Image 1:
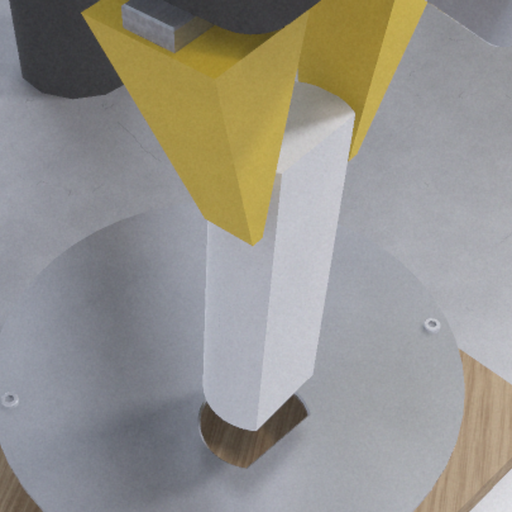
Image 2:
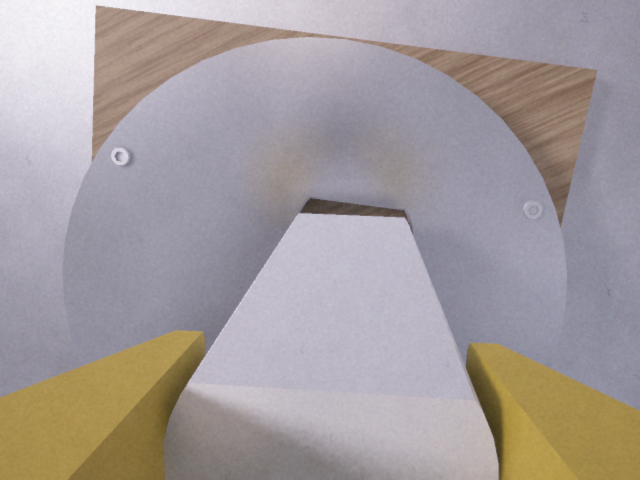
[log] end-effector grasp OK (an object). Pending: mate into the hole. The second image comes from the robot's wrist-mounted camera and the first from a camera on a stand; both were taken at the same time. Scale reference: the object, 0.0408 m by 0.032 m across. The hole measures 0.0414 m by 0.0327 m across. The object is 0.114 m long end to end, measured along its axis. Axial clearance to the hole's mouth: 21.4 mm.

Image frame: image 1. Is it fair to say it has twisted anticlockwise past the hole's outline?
Yes
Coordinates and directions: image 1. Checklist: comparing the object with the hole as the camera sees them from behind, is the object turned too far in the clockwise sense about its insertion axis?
No
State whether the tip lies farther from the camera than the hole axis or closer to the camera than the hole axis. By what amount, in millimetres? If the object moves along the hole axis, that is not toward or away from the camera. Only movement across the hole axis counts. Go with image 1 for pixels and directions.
Farther, 1 mm
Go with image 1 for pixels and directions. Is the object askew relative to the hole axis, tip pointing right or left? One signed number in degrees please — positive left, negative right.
1.3
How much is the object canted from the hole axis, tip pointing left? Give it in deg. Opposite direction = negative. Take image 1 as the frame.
1.3
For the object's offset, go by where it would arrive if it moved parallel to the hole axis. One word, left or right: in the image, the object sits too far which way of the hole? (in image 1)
right
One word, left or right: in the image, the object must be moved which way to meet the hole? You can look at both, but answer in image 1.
left
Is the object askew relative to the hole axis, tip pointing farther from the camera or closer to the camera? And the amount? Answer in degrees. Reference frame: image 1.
Closer, 1.6 degrees
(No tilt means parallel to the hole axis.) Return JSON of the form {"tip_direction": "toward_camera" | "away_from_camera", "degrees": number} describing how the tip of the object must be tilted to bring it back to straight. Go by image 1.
{"tip_direction": "away_from_camera", "degrees": 1.6}
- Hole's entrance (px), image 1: (254, 421)
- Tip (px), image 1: (259, 385)
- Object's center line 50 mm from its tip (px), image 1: (268, 289)
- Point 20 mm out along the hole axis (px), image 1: (256, 389)
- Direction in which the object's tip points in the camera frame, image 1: [-0.02, 0.63, 0.78]
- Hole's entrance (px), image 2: (352, 237)
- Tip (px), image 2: (349, 251)
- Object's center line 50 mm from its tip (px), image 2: (344, 302)
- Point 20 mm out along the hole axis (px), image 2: (353, 251)
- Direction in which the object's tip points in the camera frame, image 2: [0.07, -0.24, 0.97]
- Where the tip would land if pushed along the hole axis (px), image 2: (349, 236)
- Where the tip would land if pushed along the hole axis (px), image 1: (257, 419)
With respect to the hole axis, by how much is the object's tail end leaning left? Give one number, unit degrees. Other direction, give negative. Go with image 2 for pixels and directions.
2.1
